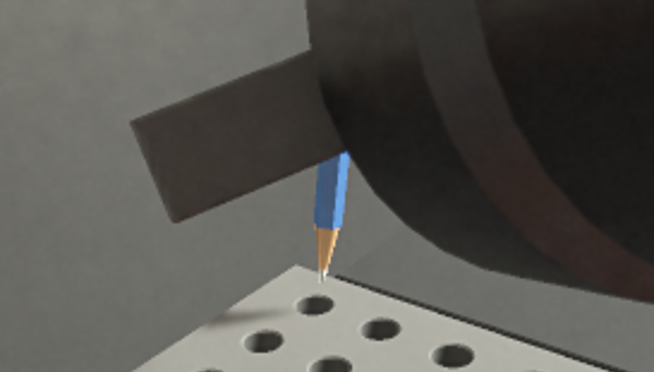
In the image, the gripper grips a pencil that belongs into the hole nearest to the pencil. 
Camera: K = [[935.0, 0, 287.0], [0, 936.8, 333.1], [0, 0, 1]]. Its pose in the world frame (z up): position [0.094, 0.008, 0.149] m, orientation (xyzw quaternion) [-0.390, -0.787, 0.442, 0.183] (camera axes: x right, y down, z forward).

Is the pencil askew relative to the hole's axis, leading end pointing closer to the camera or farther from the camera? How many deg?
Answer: 3° closer
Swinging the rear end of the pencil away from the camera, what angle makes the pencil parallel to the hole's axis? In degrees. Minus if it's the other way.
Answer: -3
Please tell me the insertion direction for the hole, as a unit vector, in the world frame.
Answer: [0.00, 0.00, -1.00]
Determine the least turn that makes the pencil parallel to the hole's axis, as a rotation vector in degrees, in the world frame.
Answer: [4, 7, 0]
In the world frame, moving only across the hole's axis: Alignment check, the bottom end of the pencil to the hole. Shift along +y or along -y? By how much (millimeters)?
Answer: 2.9 mm -y
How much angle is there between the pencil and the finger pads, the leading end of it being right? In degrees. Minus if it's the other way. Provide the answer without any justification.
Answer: -19
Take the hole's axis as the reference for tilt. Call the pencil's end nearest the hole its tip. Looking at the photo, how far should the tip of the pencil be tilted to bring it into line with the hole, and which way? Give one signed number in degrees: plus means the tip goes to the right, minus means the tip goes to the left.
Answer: 7°
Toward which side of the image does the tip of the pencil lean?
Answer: Left
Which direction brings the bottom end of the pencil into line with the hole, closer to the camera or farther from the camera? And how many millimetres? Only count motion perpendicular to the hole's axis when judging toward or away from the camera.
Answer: 1.8 mm farther
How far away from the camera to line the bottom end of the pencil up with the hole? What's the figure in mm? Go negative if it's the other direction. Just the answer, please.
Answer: 1.8
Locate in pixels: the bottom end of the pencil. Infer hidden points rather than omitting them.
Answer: [321, 282]
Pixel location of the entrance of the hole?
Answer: [313, 304]
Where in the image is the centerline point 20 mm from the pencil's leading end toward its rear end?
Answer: [328, 209]
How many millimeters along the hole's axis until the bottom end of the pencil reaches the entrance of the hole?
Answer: 7.4 mm
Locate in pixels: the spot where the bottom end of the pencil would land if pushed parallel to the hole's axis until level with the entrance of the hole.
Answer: [322, 307]
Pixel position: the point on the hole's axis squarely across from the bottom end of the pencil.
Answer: [312, 279]
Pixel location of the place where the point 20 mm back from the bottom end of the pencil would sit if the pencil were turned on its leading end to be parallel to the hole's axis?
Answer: [318, 210]
